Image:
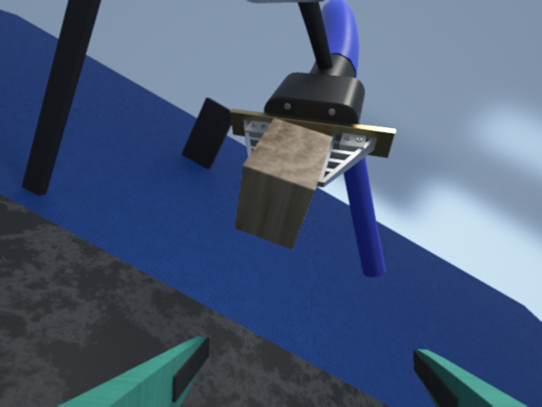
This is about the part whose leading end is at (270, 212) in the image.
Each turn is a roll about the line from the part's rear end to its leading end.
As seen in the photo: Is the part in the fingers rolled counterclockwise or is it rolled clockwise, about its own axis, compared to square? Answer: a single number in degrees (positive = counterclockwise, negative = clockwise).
-11
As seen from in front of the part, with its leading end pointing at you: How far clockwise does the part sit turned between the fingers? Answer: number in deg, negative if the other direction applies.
11
